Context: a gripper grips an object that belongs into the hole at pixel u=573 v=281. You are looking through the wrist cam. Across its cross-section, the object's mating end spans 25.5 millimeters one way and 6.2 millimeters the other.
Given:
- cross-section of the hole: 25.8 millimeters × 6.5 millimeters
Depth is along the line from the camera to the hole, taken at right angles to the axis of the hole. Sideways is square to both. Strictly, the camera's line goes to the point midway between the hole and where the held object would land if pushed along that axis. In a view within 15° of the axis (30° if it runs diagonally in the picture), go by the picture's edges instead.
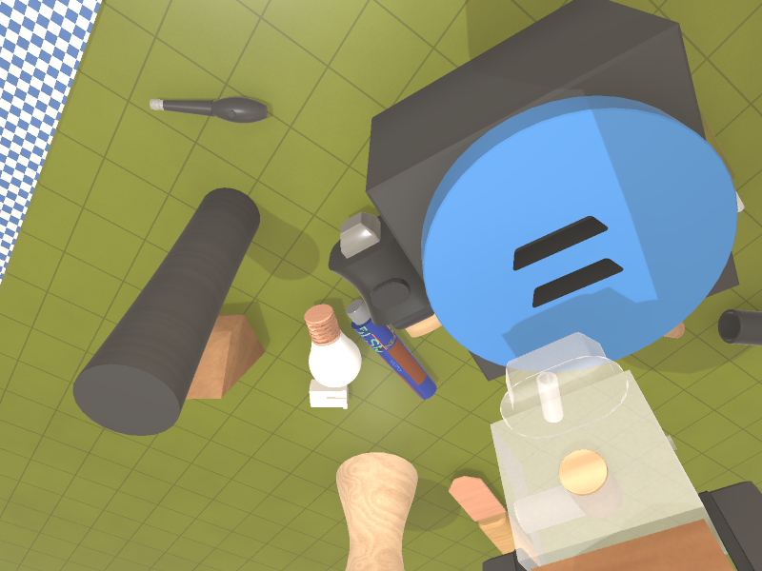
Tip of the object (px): (546, 354)
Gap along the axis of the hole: 17.9 mm
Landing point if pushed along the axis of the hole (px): (530, 311)

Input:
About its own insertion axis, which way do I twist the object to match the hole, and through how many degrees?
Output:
Clockwise, through 3 degrees.

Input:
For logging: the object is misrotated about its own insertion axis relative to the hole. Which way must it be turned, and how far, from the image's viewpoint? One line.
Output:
clockwise 3 degrees

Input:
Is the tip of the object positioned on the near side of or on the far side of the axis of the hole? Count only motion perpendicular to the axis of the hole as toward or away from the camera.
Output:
Far side

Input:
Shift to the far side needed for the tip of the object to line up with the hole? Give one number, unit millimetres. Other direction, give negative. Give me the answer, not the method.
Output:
-4.3

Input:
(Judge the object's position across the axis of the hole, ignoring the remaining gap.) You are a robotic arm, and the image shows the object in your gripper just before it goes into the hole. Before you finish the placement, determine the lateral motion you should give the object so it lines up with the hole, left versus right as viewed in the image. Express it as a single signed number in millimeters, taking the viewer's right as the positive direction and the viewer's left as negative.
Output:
+13.9 mm

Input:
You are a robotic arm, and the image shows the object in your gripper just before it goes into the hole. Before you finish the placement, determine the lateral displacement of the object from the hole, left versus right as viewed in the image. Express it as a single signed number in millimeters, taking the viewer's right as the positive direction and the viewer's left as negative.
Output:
-13.9 mm
